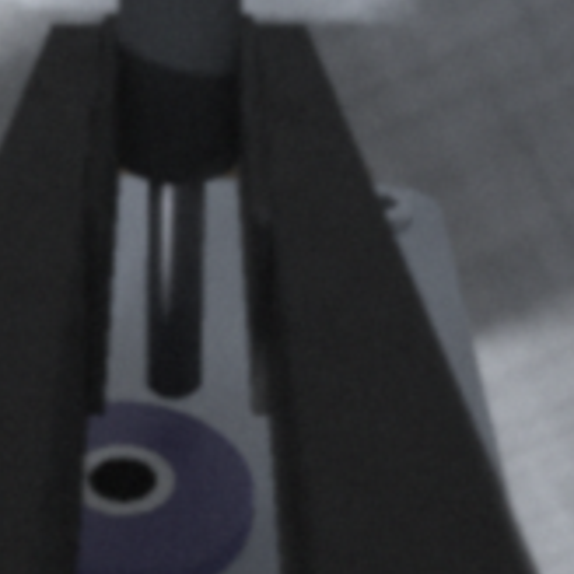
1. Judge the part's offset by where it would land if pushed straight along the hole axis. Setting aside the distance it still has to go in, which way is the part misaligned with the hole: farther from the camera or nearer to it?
Farther
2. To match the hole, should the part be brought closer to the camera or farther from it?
Closer
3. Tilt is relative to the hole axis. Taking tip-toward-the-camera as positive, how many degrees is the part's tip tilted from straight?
2 degrees
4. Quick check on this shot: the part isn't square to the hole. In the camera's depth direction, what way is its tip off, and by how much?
Toward the camera, 2°
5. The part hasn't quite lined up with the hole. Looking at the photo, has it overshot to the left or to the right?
It has overshot to the right.
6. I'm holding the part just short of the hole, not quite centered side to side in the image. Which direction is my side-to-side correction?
Leftward.
